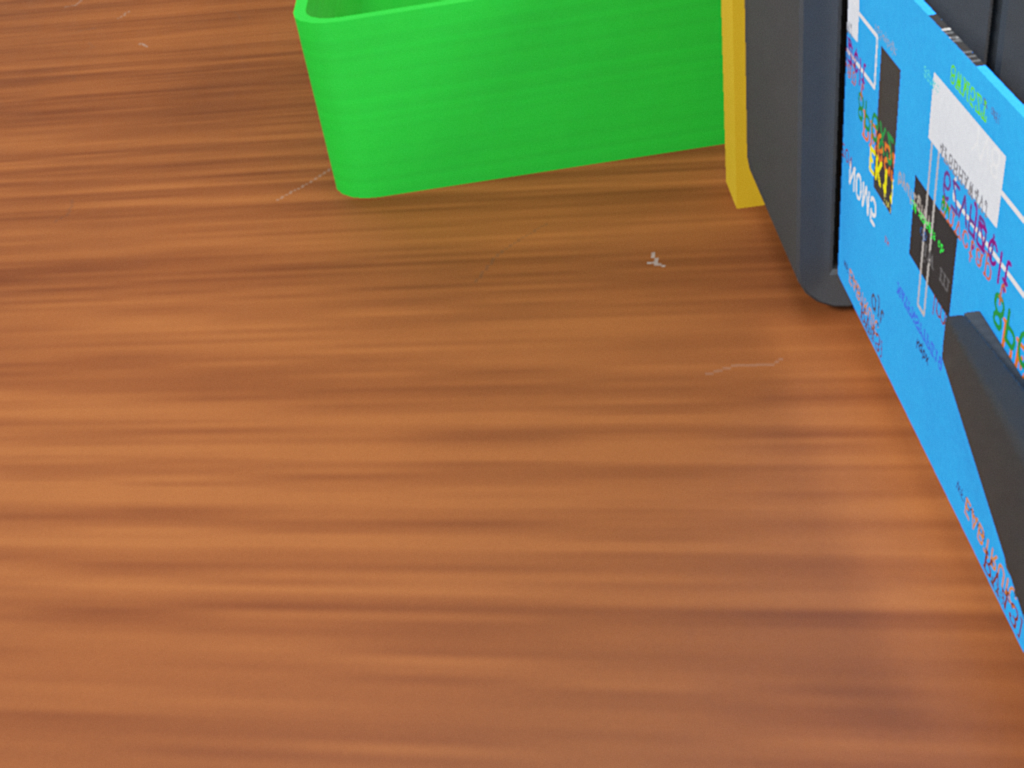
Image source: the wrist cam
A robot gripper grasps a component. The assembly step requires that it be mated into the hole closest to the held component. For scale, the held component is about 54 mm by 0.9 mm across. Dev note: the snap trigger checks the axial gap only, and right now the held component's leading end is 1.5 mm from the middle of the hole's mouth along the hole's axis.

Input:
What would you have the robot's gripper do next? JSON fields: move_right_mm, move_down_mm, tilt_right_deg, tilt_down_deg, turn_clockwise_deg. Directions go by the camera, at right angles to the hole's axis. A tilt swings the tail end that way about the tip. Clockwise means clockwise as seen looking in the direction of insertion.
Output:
{"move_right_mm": 0.0, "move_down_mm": 0.2, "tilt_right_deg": 0, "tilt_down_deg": 0, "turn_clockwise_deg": 0}
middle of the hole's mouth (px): (843, 115)
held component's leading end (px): (846, 118)
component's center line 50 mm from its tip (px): (960, 297)
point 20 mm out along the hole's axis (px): (881, 175)
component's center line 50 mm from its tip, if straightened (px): (960, 296)
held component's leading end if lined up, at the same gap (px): (846, 119)
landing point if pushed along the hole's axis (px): (843, 114)
